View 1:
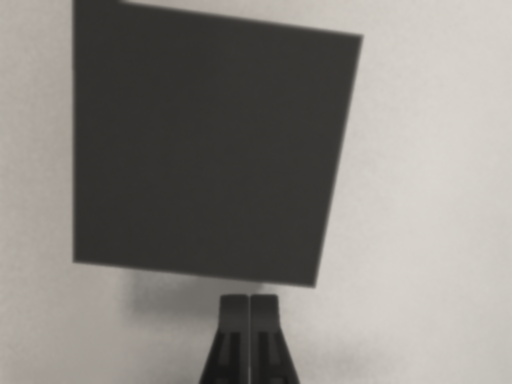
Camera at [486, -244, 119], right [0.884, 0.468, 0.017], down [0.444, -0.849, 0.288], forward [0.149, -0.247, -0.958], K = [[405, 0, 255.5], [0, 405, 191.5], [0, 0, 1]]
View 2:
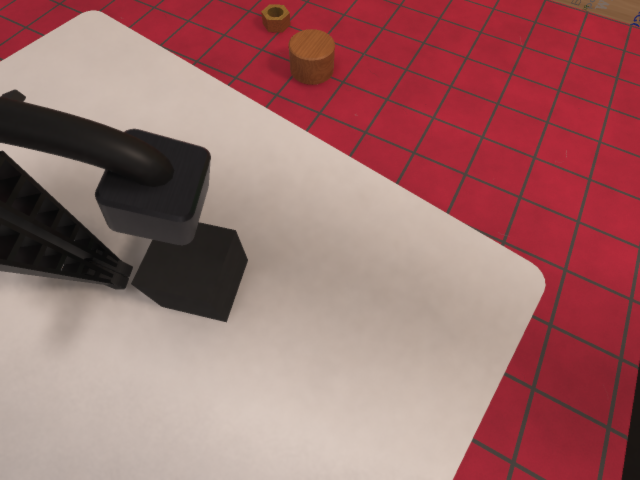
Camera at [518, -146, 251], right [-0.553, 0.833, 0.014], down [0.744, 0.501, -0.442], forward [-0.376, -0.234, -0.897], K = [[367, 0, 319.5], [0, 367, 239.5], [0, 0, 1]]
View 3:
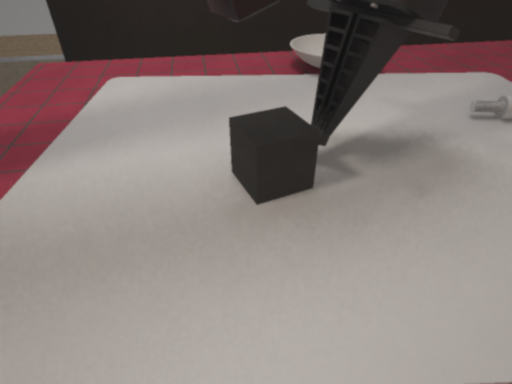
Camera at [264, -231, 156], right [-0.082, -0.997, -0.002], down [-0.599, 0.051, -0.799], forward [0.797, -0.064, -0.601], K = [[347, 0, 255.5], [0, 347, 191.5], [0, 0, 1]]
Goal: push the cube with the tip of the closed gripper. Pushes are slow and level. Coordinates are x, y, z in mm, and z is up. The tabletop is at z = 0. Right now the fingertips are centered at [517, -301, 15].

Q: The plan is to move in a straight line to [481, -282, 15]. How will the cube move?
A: It slides, and turns clockwise by about 15° (seen from above).
